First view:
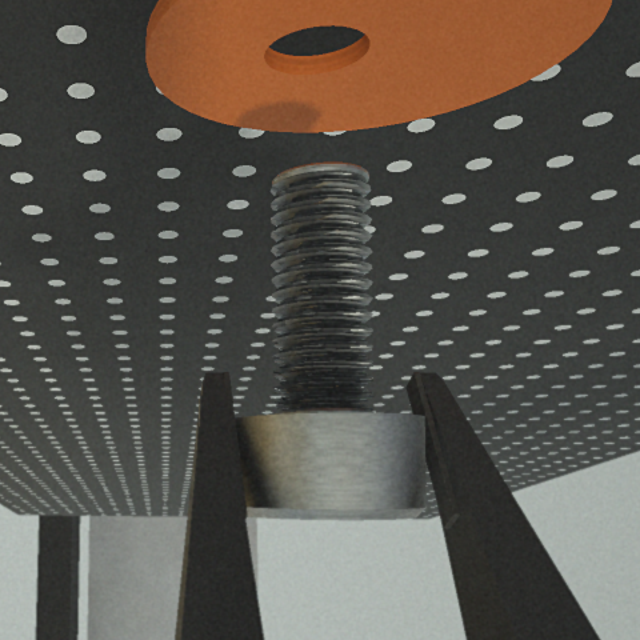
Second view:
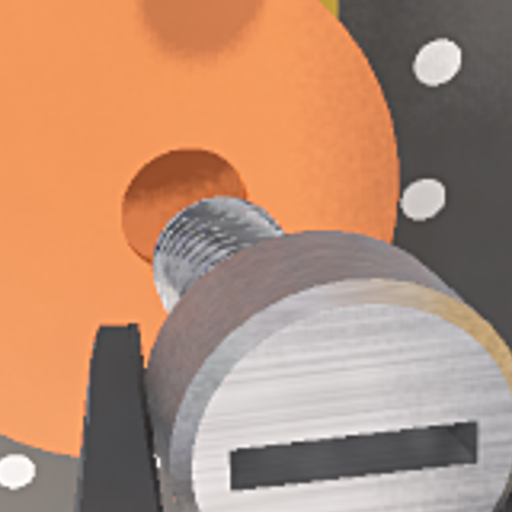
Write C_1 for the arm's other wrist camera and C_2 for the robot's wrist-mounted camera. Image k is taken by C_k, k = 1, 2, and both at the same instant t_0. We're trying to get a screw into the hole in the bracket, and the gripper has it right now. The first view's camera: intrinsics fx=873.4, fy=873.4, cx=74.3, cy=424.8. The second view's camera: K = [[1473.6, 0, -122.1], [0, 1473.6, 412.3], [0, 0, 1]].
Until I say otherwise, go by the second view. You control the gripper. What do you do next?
It's lined up and straight, so push it straight in.
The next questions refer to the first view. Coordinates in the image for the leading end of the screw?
[319, 177]
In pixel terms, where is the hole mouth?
[316, 51]
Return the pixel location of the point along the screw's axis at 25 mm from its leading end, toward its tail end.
[322, 329]
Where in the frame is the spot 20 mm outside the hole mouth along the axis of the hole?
[318, 171]
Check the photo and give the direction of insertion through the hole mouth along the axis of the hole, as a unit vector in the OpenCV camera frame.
[0.00, -1.00, 0.05]
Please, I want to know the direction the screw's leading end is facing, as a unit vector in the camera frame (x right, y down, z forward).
[0.00, -1.00, 0.06]
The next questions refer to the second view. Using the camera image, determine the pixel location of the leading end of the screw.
[216, 258]
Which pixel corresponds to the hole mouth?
[184, 211]
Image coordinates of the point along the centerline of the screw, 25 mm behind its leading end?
[267, 331]
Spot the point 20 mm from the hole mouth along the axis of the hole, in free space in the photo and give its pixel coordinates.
[216, 256]
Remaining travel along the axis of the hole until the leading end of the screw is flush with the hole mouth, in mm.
21.0 mm
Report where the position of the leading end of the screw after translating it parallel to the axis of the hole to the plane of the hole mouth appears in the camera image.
[182, 209]
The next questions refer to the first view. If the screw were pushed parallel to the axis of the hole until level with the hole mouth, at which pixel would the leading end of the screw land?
[317, 52]
